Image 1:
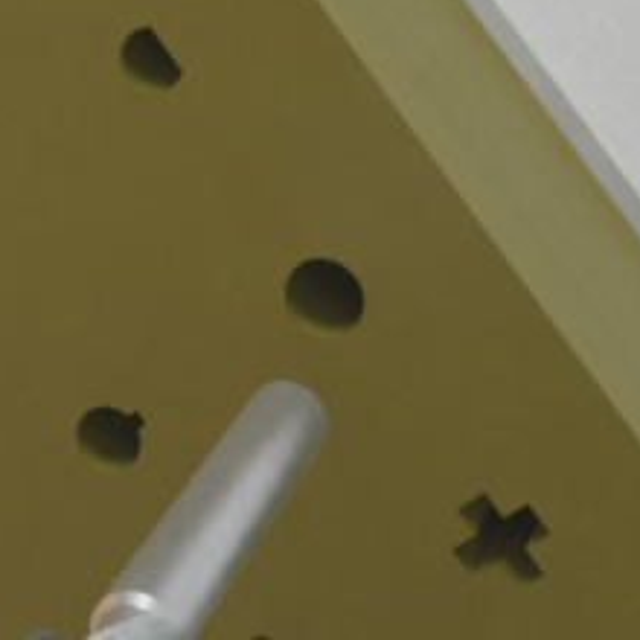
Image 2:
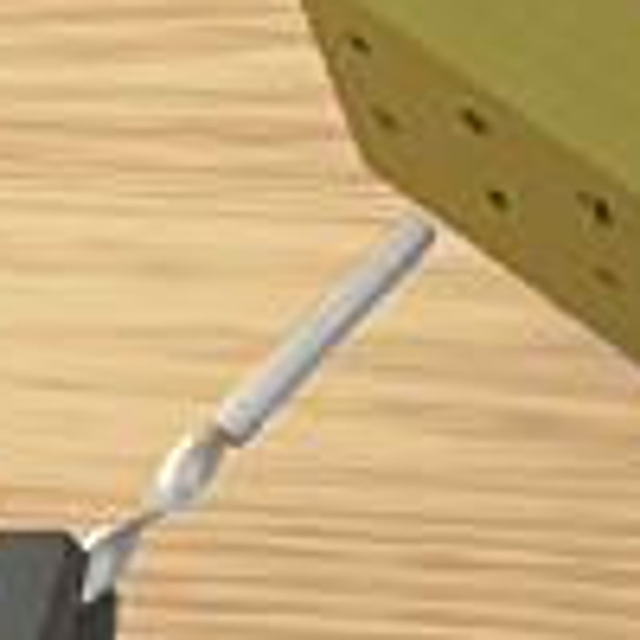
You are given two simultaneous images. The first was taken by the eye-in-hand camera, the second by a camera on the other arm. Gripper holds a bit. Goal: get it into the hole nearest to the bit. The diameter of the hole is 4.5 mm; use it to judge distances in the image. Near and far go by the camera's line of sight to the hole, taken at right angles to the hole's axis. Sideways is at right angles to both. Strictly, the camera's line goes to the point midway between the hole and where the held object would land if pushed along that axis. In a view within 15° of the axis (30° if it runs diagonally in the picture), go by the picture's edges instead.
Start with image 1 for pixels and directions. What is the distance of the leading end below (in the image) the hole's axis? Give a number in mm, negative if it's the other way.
2.5
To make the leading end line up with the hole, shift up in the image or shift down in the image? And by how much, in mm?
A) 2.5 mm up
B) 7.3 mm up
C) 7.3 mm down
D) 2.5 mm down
A
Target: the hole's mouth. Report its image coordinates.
(324, 297)
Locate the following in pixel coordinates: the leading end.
(289, 418)
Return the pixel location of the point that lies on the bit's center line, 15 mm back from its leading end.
(206, 536)
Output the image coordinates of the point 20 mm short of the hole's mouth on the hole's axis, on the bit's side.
(221, 435)
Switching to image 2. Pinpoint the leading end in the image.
(421, 224)
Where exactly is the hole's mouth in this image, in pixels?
(478, 126)
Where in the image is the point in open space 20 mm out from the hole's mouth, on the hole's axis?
(334, 275)
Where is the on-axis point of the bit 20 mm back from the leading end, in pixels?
(271, 382)
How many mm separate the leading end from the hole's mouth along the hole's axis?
11.0 mm
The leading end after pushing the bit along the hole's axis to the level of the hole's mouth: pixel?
(499, 143)
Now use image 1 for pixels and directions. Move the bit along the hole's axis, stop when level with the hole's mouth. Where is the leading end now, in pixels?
(341, 343)
